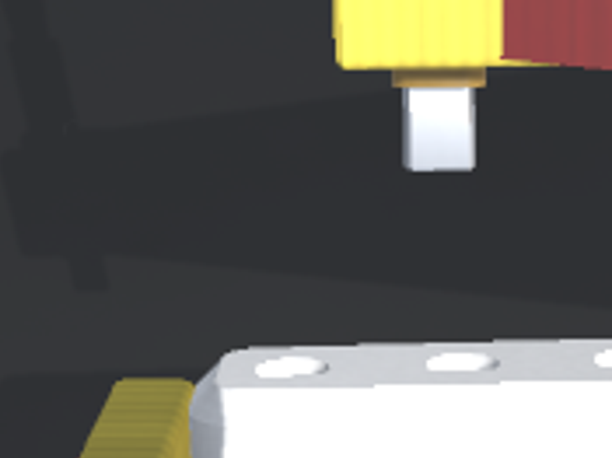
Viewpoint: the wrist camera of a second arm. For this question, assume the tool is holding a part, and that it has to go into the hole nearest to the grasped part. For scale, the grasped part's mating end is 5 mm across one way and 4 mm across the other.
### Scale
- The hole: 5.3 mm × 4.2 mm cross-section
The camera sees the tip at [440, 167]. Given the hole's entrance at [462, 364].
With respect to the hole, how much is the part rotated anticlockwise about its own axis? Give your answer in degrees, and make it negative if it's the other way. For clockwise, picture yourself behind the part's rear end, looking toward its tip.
0.0
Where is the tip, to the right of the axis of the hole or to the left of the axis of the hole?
Left
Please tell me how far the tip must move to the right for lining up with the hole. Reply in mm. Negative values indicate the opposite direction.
+1
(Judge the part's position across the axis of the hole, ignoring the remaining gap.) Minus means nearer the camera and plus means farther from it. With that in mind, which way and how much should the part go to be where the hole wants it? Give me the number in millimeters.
-3 mm
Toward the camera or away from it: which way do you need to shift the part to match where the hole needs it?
Toward
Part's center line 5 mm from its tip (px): [438, 96]
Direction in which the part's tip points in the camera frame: [0.01, 0.96, 0.26]
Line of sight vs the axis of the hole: 73.6°
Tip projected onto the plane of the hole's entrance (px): [443, 352]
